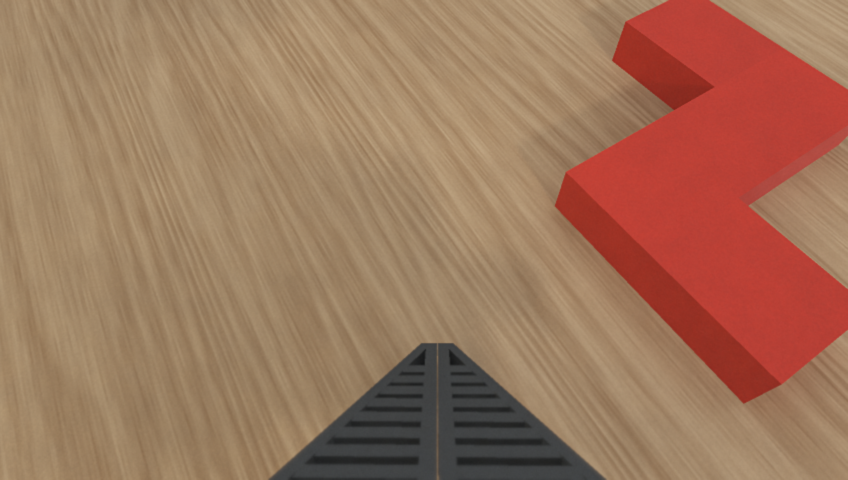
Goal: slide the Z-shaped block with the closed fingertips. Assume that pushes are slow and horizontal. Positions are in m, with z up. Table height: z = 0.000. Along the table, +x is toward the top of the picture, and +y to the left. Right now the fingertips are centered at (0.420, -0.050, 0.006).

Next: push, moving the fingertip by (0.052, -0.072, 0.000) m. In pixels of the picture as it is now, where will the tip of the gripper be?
(702, 167)

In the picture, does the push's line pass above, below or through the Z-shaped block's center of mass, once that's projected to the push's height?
Through it

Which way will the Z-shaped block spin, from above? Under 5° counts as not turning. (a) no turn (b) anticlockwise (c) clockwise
a
